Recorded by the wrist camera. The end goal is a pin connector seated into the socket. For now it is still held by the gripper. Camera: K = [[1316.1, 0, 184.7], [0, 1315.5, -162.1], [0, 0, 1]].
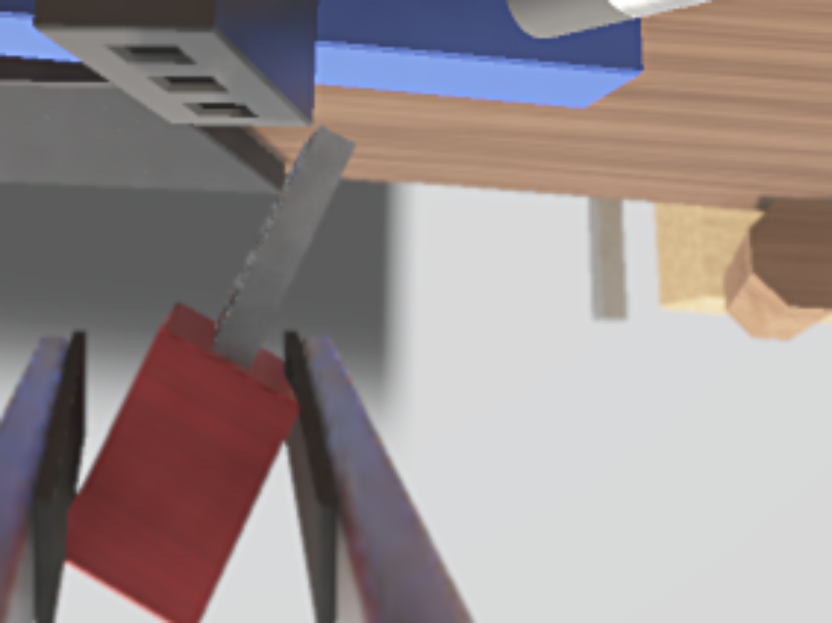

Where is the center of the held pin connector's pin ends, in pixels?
(327, 143)
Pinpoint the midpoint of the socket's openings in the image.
(188, 84)
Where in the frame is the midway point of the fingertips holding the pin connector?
(185, 380)
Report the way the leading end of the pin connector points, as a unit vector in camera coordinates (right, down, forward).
[0.46, -0.86, 0.23]
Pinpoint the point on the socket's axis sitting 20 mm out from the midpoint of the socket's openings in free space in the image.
(171, 294)
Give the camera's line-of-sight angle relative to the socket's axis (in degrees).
77.7
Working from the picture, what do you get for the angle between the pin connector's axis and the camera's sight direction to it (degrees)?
85.4
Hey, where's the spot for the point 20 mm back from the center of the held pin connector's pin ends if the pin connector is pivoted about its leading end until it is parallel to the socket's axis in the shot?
(319, 359)
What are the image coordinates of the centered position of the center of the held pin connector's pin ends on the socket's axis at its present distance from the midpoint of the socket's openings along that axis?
(184, 130)
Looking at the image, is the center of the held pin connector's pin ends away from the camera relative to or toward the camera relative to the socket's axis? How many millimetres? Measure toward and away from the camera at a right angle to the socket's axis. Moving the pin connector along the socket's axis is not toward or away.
1 mm away
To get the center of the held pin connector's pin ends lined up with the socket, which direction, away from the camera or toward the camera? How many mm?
1 mm toward
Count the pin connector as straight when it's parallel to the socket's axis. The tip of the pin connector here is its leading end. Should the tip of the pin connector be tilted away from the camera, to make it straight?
Yes
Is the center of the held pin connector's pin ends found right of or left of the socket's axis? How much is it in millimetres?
14 mm right
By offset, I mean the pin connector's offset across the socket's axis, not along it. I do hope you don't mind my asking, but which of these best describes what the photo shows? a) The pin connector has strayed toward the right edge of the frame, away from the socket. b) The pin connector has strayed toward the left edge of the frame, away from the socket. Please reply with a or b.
a
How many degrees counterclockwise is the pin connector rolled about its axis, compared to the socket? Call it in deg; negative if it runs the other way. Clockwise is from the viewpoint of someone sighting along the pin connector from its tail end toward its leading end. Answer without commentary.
-16.8
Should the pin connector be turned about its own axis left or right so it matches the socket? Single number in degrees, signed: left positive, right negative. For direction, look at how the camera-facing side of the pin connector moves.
+16.8
